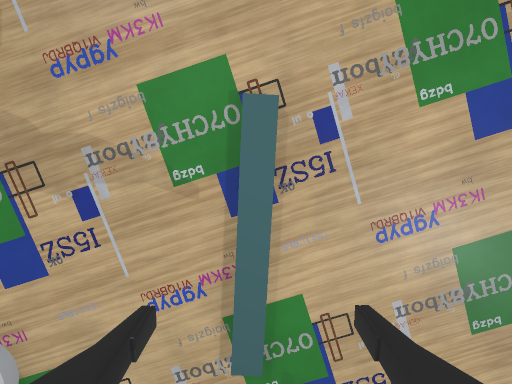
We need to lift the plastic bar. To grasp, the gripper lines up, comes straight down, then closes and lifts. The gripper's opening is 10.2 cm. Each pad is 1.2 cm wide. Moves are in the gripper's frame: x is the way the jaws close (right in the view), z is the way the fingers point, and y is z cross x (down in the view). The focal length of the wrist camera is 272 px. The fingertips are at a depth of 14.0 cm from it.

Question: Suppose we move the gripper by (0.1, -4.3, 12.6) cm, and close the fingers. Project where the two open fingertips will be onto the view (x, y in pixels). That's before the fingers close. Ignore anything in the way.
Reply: (202, 195) and (309, 195)

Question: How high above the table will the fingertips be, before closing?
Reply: 0.9 cm

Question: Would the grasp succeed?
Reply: Yes

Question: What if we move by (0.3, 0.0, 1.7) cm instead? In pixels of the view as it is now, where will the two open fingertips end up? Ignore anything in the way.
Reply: (172, 298) and (349, 298)
